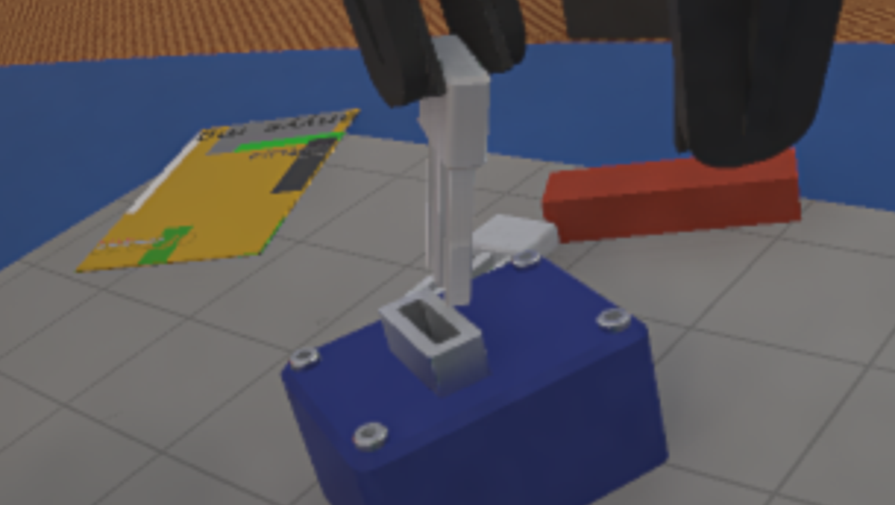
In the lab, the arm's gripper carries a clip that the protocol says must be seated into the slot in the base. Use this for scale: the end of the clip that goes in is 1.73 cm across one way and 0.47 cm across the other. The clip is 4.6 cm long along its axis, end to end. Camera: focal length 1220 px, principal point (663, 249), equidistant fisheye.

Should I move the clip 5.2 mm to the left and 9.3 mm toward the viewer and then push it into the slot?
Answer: Not yet. Swing the clip's top 13 deg to the left and 5 deg away from the viewer, pivoting on its leading end. Twist it 11 deg anticlockwise, as seen from its top. Then make that move, and slide it straight in.
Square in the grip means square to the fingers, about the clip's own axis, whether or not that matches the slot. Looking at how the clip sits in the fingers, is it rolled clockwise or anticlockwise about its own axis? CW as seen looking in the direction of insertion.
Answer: clockwise
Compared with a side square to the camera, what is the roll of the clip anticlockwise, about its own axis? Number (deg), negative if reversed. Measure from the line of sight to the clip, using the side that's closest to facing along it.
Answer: 16
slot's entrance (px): (428, 320)
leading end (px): (447, 283)
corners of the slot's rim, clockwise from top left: (395, 308), (421, 297), (462, 333), (436, 345)
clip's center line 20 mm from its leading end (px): (449, 190)
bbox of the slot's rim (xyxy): [395, 297, 462, 345]
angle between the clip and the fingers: 27 deg
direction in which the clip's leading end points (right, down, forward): [-0.11, 0.86, 0.50]
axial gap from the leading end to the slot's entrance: 1.5 mm
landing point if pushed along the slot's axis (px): (449, 290)
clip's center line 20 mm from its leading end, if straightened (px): (424, 190)
